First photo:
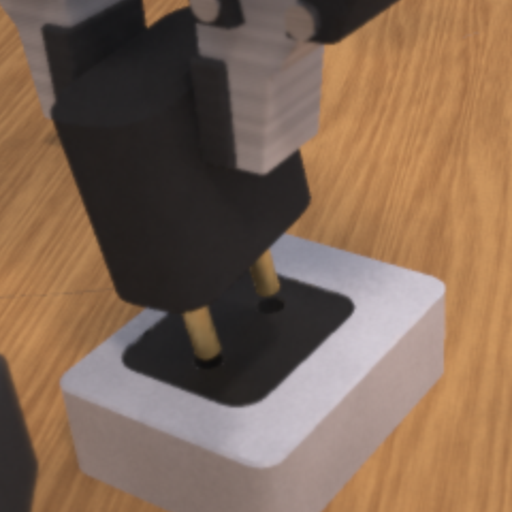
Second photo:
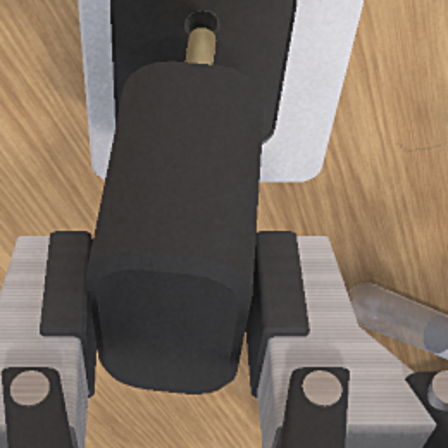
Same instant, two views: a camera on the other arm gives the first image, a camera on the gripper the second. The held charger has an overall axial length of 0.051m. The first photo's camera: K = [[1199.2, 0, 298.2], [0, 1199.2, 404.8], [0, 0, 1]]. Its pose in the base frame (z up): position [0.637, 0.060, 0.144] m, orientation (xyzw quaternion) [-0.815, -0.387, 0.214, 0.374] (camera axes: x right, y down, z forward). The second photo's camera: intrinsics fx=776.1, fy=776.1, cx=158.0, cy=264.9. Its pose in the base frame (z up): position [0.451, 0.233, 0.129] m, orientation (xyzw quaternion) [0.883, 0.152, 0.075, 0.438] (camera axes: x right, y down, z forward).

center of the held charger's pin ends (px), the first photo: (239, 321)
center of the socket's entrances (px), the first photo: (240, 330)
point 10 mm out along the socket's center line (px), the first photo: (234, 283)
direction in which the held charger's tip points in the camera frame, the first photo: [0.21, 0.76, 0.62]
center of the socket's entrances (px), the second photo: (199, 71)
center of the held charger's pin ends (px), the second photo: (200, 79)
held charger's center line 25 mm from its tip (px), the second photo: (185, 193)
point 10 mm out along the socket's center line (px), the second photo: (201, 110)
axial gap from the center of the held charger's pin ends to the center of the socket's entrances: 2.1 mm
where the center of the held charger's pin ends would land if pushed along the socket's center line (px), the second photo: (199, 71)
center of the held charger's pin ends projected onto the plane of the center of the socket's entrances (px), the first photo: (240, 331)
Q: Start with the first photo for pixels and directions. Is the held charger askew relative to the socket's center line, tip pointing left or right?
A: right
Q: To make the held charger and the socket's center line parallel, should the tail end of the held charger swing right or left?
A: right
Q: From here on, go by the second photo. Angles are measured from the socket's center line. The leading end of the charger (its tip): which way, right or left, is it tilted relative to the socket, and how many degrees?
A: Right, 7°
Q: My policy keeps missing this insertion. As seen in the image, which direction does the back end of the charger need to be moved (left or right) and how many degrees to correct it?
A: Right, 7 degrees
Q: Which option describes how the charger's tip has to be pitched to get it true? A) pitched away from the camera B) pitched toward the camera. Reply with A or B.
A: A
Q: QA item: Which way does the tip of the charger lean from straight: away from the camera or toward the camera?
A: The tip leans 4° toward the camera.
